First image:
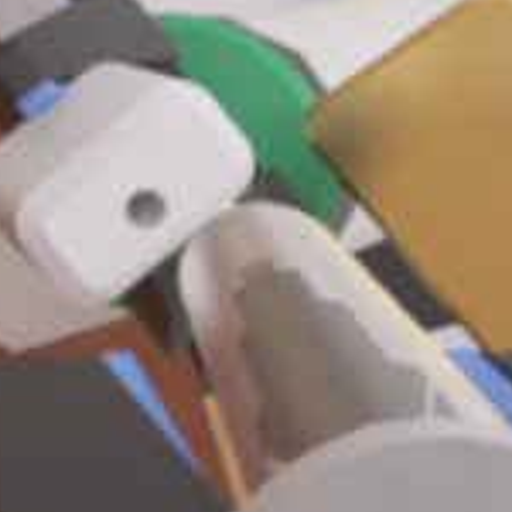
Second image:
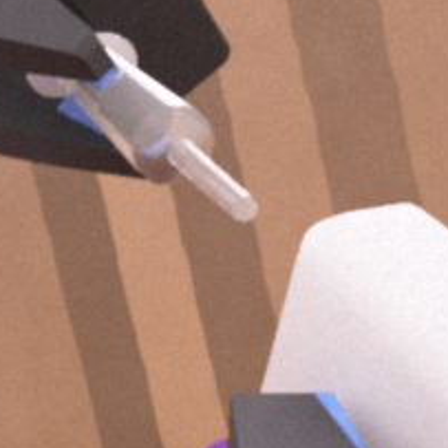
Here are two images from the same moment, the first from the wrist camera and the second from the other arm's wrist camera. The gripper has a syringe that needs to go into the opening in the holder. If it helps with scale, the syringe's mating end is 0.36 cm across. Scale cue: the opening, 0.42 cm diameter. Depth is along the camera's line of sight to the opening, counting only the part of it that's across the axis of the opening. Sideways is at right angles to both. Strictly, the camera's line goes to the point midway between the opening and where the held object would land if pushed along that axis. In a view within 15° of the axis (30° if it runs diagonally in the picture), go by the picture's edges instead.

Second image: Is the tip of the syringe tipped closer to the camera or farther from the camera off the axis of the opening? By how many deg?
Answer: closer, 16.2°
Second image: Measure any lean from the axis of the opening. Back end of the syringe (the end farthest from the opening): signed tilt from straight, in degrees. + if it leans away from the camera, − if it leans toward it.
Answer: 16.2°
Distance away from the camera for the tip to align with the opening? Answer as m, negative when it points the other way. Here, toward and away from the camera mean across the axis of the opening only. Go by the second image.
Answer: 0.0023
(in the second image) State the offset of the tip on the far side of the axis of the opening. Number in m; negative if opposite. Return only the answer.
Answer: -0.0023
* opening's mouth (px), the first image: [146, 209]
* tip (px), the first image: [224, 216]
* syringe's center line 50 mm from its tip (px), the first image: [338, 406]
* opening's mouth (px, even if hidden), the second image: [313, 310]
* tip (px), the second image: [244, 209]
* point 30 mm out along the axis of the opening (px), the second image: [168, 158]
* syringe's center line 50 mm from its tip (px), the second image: [123, 102]
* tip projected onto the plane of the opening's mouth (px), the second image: [320, 284]
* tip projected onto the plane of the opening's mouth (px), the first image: [171, 190]
